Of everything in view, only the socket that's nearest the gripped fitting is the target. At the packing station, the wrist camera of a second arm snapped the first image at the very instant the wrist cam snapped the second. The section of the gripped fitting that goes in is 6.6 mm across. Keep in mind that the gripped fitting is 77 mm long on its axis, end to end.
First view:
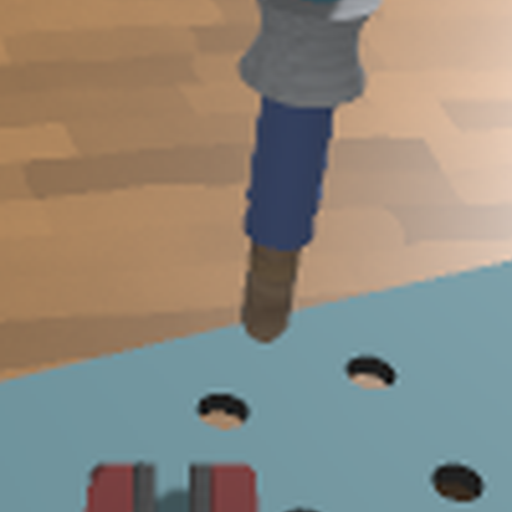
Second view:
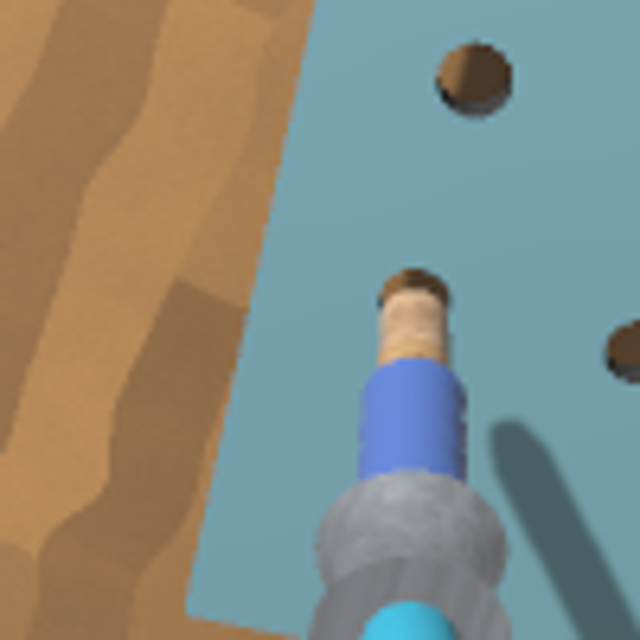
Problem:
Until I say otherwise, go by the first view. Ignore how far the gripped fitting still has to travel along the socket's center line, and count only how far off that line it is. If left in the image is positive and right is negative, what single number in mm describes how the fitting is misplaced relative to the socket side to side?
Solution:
-4 mm

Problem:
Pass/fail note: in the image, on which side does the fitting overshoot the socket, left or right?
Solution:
Right

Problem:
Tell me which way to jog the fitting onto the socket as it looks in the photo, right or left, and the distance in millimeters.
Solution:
Left, 4 millimeters

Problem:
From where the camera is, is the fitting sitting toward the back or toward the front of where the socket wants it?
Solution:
back
